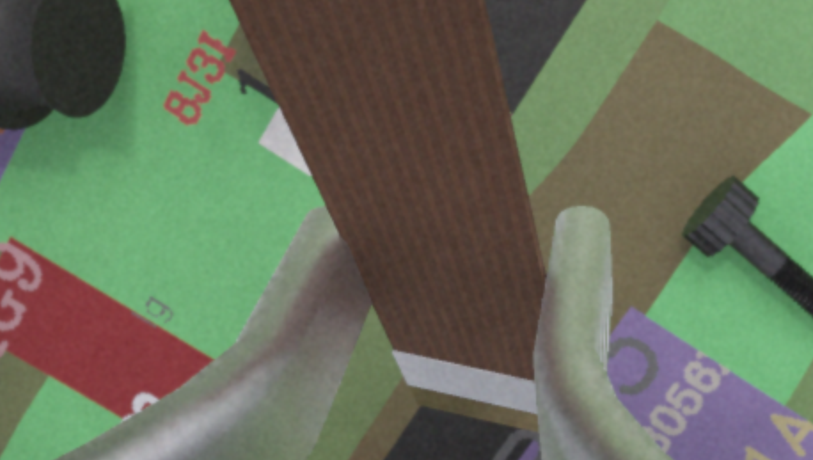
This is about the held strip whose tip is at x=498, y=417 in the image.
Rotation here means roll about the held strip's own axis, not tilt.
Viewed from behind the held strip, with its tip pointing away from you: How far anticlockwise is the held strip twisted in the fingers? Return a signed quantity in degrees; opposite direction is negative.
-14.7
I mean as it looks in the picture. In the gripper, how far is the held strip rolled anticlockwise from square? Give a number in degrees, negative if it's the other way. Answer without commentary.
-14.7
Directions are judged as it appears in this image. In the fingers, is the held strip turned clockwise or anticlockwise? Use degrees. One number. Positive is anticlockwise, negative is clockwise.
-14.7
